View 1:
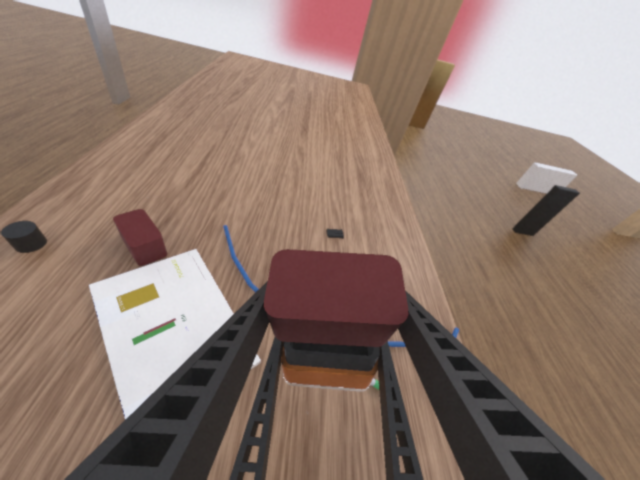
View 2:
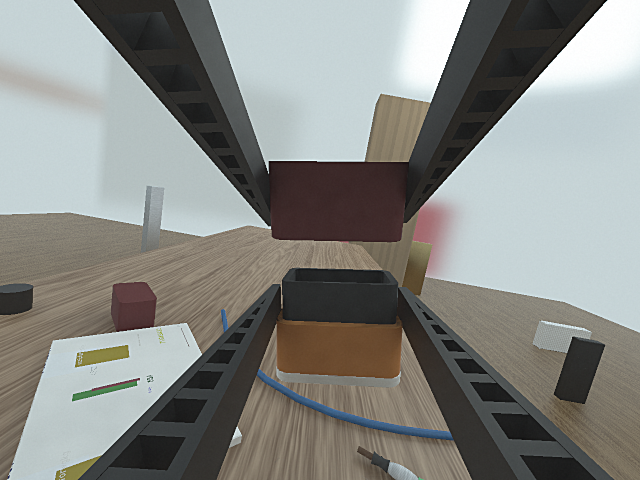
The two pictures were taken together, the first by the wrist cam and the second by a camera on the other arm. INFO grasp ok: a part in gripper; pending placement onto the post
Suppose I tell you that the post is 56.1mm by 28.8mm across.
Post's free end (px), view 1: (332, 332)
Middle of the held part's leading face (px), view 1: (330, 312)
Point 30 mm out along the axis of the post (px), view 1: (336, 305)
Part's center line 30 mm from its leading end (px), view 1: (335, 288)
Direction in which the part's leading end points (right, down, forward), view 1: [-0.04, 0.59, 0.80]
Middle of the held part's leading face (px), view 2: (335, 231)
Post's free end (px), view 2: (339, 275)
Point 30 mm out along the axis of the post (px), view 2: (340, 217)
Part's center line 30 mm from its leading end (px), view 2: (337, 171)
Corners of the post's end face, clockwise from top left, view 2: (290, 267), (388, 270), (400, 285), (280, 281)
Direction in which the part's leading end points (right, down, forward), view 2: [-0.01, 0.96, 0.28]
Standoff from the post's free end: 22.7 mm
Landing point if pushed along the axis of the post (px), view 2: (334, 275)
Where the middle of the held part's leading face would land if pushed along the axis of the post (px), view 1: (328, 331)
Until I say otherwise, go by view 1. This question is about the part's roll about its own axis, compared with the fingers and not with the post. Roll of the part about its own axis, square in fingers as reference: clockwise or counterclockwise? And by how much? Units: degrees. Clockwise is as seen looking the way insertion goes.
Clockwise, 0.4°
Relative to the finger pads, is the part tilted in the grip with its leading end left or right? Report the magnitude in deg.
Left, 2.4°
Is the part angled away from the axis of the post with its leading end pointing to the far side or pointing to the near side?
Far side
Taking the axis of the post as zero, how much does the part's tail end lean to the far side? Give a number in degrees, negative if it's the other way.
-8.8
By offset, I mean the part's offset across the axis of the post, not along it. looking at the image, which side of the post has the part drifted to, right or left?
left
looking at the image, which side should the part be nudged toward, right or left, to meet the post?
right
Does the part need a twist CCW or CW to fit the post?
It needs a 1.5° twist CW.
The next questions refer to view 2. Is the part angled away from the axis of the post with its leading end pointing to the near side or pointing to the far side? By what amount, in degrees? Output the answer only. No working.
Far side, 8.9°
